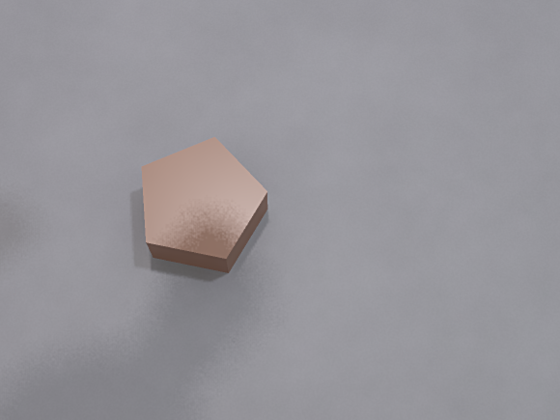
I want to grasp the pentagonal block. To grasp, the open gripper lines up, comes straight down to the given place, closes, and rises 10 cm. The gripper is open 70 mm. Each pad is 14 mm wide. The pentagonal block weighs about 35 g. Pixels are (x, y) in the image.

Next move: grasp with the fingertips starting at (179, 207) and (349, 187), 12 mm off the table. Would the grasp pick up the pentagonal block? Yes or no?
No
